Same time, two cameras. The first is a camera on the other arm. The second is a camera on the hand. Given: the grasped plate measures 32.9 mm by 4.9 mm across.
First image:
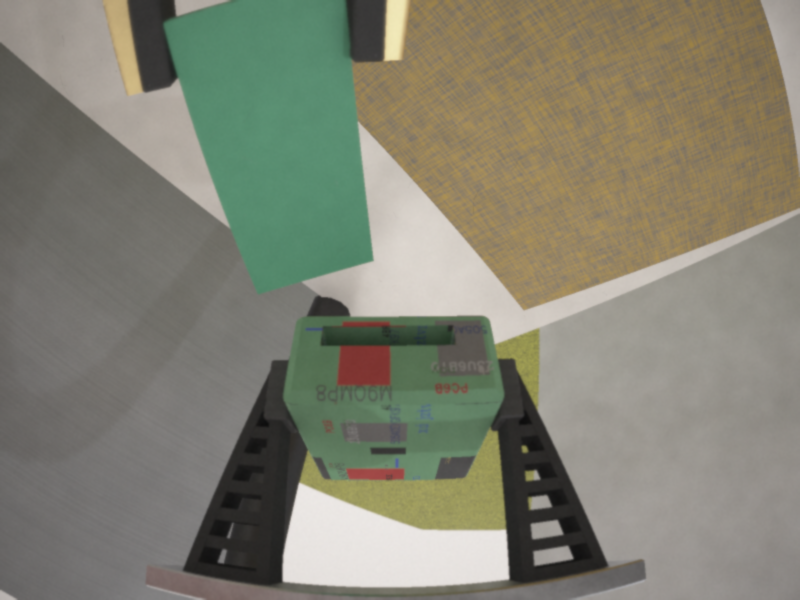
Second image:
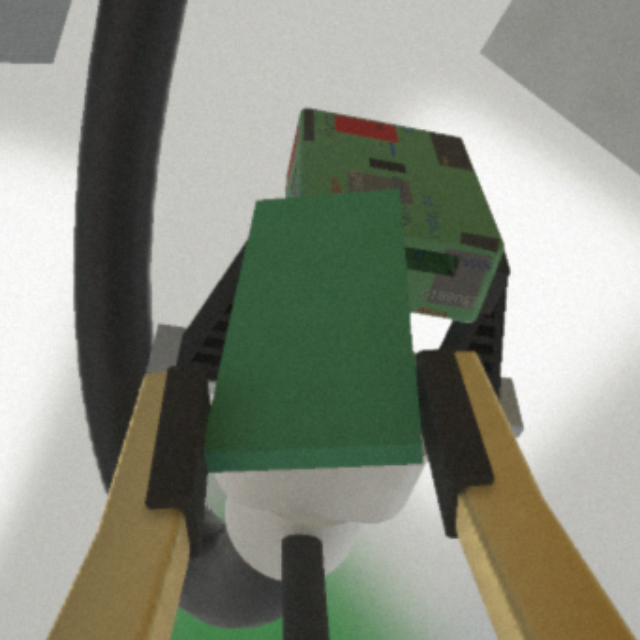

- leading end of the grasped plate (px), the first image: (314, 272)
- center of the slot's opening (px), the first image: (388, 335)
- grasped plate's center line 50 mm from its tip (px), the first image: (272, 98)
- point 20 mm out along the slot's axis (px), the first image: (386, 279)
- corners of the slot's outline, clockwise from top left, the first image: (322, 325), (453, 325), (456, 345), (320, 345)
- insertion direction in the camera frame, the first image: [-0.01, 0.68, 0.74]
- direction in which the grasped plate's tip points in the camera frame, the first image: [0.04, 0.65, 0.76]
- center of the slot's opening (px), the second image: (392, 255)
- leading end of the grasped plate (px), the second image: (328, 202)
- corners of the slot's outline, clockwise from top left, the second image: (327, 233), (461, 256), (454, 276), (322, 254)
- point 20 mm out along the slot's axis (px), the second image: (400, 305)
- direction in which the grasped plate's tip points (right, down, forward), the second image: [0.05, -0.52, 0.85]
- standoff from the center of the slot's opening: 7.4 mm
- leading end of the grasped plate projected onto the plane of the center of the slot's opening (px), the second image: (327, 187)
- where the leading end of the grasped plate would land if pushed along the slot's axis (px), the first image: (317, 290)
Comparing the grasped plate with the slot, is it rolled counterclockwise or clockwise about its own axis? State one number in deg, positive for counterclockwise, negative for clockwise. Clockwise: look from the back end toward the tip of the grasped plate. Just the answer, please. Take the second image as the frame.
+19
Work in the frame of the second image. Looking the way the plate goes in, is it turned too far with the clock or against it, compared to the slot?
Against it
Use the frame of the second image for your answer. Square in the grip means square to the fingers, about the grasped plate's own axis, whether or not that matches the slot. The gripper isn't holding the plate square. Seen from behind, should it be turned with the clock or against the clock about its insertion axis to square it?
It should be turned with the clock.
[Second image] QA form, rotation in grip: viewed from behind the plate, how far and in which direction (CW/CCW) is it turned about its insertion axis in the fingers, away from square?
5° CCW
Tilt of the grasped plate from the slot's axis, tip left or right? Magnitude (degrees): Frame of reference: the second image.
right, 3°
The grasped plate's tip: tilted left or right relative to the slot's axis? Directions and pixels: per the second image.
right
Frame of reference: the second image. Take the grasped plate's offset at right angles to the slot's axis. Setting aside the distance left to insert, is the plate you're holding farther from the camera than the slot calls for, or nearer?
Nearer
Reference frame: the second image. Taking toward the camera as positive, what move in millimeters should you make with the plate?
-21.8 mm
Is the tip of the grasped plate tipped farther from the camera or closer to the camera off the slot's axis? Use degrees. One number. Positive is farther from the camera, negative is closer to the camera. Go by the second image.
-1
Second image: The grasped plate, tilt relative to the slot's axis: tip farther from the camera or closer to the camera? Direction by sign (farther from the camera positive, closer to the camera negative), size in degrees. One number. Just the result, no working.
-1
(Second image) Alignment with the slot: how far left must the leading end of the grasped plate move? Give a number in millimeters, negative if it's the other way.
-13.8
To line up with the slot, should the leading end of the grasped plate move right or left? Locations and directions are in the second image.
right
